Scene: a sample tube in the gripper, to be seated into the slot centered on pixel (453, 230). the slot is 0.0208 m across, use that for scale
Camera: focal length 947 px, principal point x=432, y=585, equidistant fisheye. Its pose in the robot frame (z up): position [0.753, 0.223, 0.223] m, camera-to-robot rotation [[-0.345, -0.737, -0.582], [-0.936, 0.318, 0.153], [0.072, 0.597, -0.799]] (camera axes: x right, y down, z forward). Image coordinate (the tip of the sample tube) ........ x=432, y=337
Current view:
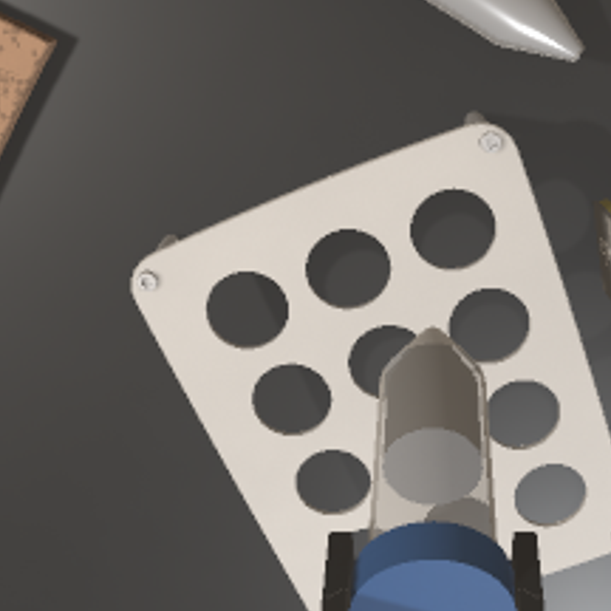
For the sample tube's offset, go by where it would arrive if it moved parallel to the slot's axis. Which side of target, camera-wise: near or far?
Far.

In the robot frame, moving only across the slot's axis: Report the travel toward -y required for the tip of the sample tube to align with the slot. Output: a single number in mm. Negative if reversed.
11.3

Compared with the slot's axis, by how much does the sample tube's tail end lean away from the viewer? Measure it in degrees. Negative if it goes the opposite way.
9

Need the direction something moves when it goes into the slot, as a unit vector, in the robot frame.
[0.00, 0.00, -1.00]

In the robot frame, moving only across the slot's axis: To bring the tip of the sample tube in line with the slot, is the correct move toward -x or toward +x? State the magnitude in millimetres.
+x, 7.3 mm

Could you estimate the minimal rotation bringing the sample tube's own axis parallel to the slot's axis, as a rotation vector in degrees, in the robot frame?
[7, 8, 0]

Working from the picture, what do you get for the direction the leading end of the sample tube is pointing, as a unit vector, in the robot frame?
[0.14, -0.13, -0.98]

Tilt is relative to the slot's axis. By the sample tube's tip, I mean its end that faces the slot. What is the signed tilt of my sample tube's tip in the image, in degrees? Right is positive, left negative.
7°

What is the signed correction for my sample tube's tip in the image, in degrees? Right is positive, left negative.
-7°

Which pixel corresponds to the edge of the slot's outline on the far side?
x=463, y=269

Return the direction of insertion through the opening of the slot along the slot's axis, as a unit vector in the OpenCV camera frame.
[-0.07, -0.60, 0.80]

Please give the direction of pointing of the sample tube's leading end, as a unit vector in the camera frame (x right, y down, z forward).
[0.00, -0.73, 0.68]

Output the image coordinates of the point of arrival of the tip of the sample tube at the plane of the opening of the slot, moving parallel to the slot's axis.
x=419, y=272

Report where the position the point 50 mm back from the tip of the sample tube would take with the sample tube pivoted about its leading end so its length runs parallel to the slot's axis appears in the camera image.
x=455, y=455
